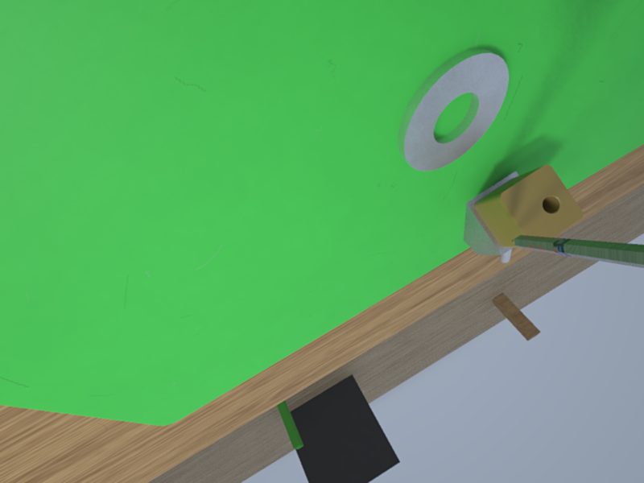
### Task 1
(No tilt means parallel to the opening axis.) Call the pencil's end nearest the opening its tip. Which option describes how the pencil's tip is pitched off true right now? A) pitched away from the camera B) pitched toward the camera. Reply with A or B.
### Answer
A
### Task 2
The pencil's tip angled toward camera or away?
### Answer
away
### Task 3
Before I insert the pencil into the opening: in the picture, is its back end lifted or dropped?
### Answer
Dropped
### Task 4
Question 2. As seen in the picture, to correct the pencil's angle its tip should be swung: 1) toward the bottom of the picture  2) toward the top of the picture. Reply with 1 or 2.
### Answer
1
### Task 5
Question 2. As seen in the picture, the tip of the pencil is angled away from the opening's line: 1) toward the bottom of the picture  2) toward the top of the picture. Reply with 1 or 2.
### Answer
2
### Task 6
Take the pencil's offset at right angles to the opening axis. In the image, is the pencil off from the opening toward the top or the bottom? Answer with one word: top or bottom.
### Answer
bottom
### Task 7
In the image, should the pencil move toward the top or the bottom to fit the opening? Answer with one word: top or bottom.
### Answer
top
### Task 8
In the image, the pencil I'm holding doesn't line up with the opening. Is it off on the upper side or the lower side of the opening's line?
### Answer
lower
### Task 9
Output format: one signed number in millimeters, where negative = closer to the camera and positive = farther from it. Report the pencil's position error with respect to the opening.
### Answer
-30
